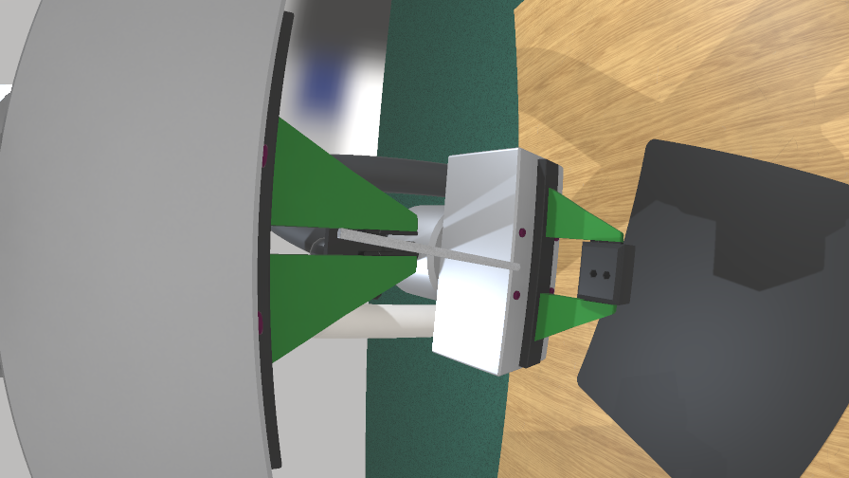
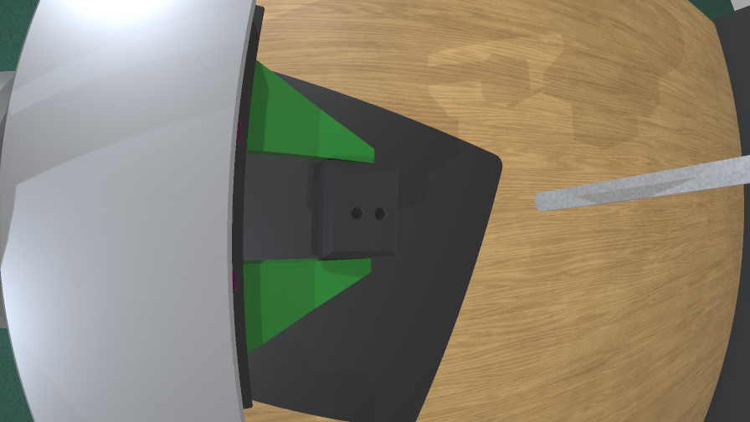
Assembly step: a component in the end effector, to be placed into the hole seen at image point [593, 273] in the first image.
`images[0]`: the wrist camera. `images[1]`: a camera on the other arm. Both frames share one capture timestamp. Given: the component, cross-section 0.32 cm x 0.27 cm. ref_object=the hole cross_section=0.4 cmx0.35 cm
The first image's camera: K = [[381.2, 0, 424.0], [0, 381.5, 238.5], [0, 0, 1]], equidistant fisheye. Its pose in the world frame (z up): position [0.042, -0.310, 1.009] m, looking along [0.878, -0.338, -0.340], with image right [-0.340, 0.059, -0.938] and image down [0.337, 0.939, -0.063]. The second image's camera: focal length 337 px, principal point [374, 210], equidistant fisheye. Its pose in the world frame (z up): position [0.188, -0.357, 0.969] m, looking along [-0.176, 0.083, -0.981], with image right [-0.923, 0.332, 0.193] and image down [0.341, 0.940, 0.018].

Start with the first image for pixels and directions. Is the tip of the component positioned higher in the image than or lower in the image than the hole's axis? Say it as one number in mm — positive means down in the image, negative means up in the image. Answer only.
-2.6

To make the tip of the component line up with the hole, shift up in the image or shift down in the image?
down

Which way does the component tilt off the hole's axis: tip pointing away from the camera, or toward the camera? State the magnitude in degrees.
away, 1°

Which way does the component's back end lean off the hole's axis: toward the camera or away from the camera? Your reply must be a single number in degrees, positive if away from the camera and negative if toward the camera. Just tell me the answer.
-1

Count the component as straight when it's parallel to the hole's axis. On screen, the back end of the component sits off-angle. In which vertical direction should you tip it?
Down

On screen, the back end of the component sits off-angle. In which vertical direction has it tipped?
Up

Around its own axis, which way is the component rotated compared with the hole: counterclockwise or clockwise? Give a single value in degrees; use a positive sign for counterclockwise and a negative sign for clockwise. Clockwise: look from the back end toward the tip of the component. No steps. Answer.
3

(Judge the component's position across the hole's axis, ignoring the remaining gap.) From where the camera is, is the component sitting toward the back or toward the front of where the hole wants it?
front
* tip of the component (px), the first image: [517, 267]
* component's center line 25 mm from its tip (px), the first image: [469, 258]
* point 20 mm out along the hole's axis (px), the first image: [572, 274]
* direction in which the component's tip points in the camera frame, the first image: [0.81, 0.17, 0.56]
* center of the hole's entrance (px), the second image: [357, 213]
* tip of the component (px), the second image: [539, 202]
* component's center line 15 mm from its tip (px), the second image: [629, 188]
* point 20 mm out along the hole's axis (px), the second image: [388, 215]
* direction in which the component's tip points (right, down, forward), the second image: [-0.43, 0.09, 0.90]
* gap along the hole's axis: 62.9 mm
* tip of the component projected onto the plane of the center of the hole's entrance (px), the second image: [367, 204]
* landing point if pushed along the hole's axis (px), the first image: [599, 268]

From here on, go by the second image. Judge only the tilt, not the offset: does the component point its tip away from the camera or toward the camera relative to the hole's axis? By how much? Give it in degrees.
0°
